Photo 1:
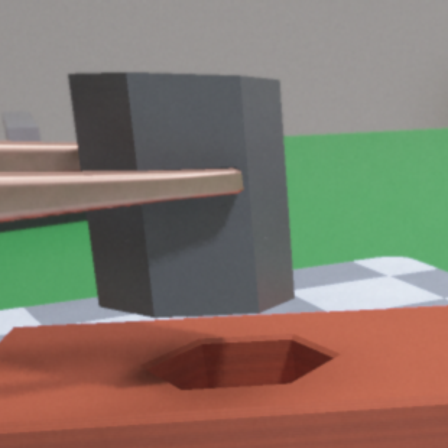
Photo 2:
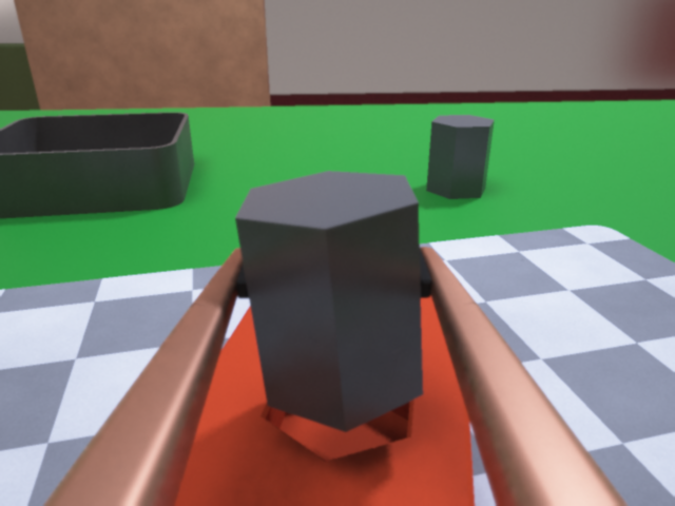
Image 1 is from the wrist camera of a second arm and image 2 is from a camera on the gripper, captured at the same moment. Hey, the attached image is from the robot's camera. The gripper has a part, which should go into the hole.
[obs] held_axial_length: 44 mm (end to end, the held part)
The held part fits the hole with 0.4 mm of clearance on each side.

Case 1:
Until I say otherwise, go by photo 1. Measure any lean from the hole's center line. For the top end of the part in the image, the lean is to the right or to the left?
right
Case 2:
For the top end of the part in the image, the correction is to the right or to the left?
left
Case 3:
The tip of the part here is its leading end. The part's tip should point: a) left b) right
b
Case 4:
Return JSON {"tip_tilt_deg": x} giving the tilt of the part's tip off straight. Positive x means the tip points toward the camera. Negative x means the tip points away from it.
{"tip_tilt_deg": 5}
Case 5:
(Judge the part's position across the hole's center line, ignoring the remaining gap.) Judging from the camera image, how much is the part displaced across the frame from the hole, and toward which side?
6.9 mm toward the left
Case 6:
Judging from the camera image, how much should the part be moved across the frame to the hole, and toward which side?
6.9 mm toward the right
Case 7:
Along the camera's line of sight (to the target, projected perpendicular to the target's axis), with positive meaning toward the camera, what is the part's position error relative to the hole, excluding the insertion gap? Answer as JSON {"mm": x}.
{"mm": 1.0}
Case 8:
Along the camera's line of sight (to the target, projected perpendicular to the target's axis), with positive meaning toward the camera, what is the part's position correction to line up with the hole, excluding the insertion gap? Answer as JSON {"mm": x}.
{"mm": -1.0}
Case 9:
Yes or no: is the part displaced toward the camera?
Yes
